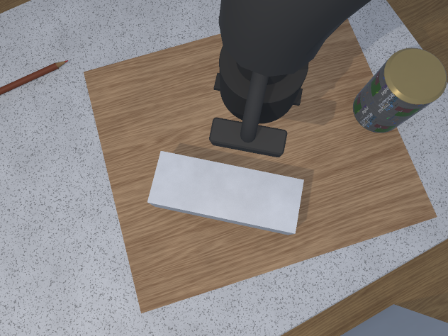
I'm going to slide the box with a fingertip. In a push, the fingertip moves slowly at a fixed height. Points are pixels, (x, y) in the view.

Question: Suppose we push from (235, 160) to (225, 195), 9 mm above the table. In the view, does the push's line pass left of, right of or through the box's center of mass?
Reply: Through it

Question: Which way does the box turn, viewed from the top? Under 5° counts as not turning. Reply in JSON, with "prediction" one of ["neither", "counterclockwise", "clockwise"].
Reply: {"prediction": "neither"}
